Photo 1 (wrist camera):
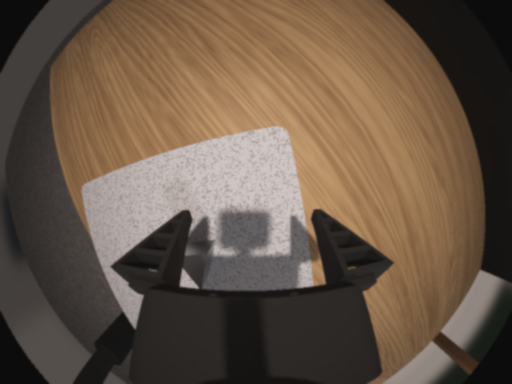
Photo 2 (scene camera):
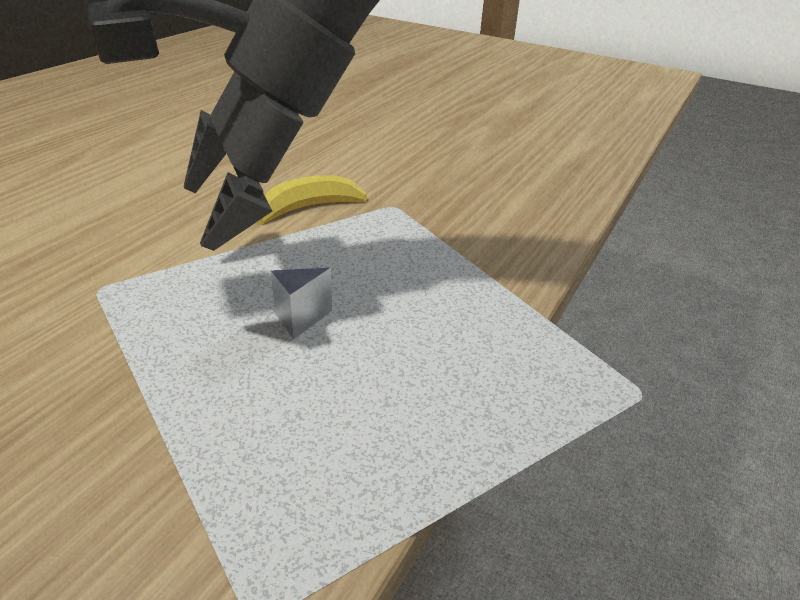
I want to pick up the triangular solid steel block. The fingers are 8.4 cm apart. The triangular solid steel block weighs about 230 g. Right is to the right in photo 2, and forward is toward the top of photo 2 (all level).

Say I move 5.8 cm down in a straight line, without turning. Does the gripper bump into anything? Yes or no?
No
